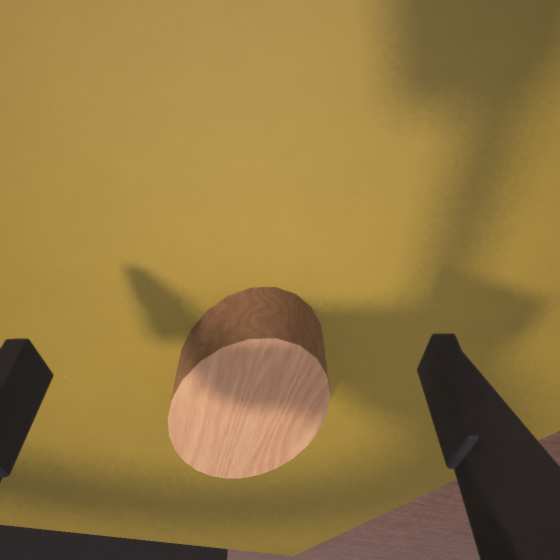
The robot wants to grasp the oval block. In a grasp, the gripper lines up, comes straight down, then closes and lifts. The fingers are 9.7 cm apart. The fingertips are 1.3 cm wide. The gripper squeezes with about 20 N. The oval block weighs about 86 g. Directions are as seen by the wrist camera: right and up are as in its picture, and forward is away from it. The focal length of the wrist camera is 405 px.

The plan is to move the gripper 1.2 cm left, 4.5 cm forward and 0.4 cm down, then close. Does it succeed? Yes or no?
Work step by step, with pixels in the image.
Open fingertips: [82, 345] and [346, 342]
Their height above the table: 1.3 cm
Way in: clear.
The fingers overlap it by 1.0 cm from their tips.
Width at the pads: 4.7 cm
Once gripped, the pads press on it about 20° from head-on.
Weight: about 86 g
Center of mass: [246, 400], 4.4 cm horizontally from the middle of where it's gripped
The pads can hold that.
Answer: Yes
